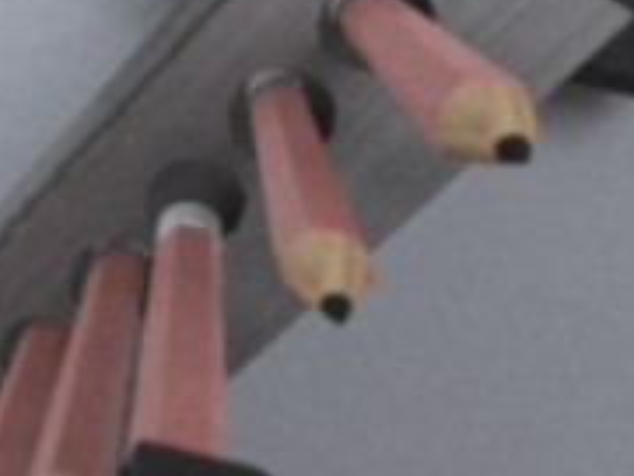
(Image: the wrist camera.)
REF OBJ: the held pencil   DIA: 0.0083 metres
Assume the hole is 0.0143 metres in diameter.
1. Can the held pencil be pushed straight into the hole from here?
Yes. It's lined up and straight, so guide it straight in.

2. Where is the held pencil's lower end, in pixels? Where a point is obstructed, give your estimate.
(189, 228)

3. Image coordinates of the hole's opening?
(195, 202)

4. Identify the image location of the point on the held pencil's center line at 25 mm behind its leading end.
(186, 281)

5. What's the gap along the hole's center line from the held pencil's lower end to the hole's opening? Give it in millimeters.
Can't tell exactly when looking along the axis: roughly 6 to 28 mm. A side view would settle it.

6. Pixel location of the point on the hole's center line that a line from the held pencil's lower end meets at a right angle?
(194, 223)

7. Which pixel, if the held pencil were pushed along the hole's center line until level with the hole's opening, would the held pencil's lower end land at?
(190, 207)

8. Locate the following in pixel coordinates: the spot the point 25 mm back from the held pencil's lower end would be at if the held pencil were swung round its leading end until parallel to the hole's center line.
(186, 281)
